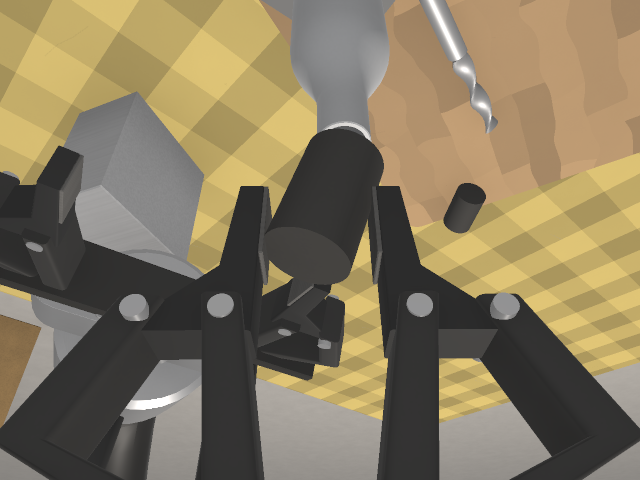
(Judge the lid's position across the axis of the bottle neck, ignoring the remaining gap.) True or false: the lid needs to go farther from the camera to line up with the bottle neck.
True
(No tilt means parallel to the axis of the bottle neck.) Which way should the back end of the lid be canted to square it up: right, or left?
It should be canted right.
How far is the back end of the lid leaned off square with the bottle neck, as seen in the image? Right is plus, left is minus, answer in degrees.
-18°
